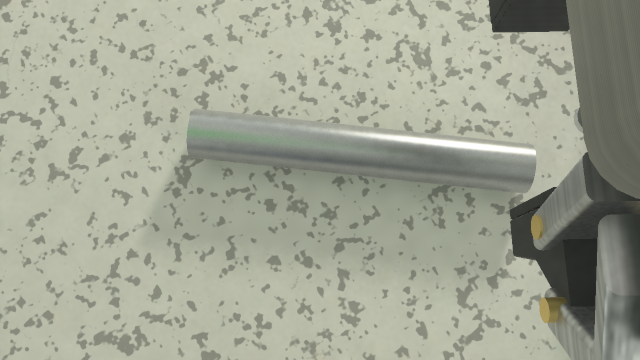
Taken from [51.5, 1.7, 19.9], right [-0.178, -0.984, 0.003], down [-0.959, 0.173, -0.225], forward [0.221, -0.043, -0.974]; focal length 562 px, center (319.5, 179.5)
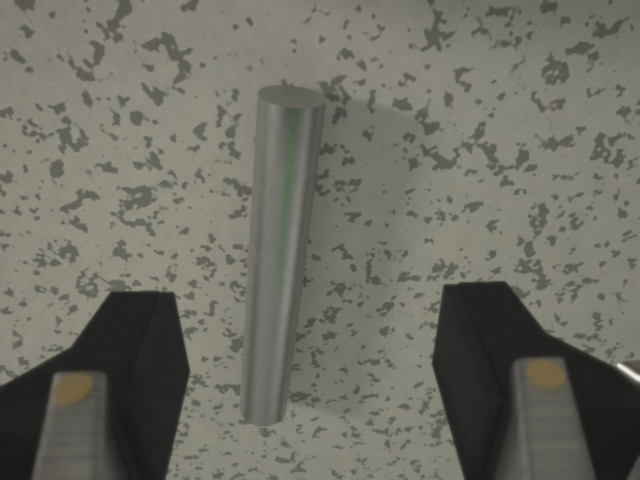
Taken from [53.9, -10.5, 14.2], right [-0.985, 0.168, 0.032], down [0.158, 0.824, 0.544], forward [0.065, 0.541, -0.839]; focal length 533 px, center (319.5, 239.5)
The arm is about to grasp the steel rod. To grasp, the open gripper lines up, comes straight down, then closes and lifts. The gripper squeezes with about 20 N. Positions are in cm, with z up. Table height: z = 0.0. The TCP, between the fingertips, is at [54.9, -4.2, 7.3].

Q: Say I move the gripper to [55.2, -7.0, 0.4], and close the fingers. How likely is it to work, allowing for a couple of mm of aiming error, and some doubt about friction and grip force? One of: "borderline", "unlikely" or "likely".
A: borderline

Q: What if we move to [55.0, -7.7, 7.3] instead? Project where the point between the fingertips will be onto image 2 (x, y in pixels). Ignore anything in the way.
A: [261, 144]

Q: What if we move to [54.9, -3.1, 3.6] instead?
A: [316, 259]

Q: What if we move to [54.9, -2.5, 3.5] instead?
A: [320, 277]
